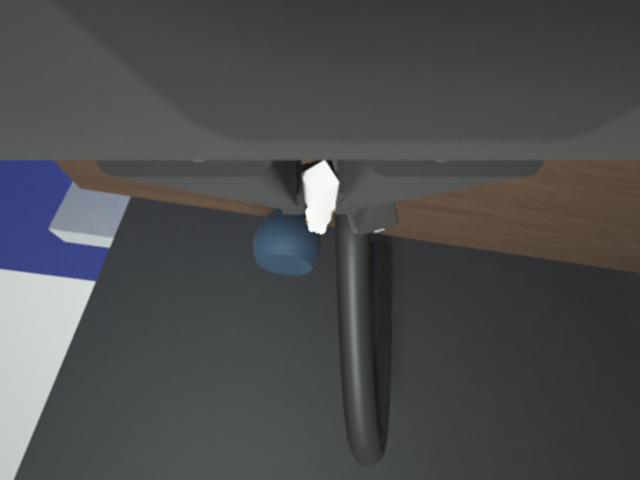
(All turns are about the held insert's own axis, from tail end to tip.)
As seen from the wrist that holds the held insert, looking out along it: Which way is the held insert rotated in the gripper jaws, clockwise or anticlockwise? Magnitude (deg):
31 degrees anticlockwise
